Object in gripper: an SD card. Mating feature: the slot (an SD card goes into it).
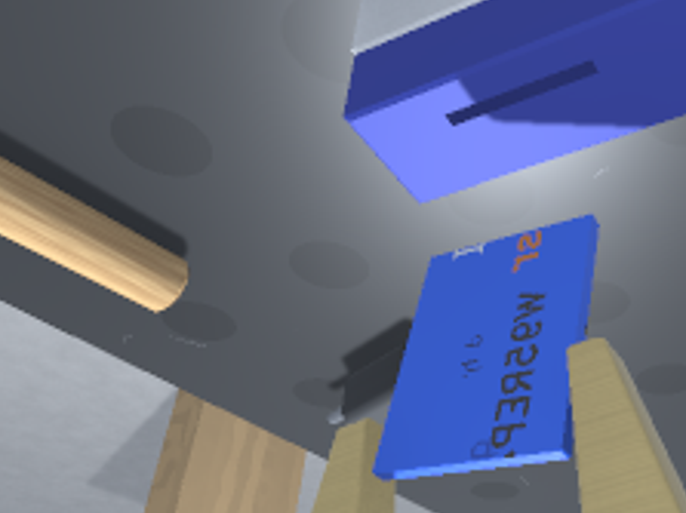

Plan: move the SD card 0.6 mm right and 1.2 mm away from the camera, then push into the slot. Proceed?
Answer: Not yet. Swing the SD card's tail end 8 degrees right, pivoting on its leading end. Roll it 4 degrees clockwise, as seen from its tail end. Then make that move, and push it straight in.
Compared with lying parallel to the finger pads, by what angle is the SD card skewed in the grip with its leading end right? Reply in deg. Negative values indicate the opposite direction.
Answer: 11
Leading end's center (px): (511, 240)
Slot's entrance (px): (519, 94)
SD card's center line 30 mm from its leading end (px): (469, 450)
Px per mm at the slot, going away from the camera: 5.3
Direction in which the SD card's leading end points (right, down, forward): [0.13, -0.81, 0.57]
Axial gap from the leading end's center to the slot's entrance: 29.1 mm
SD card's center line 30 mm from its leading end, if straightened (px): (506, 456)
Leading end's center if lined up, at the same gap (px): (515, 246)
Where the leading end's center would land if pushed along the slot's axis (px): (515, 88)
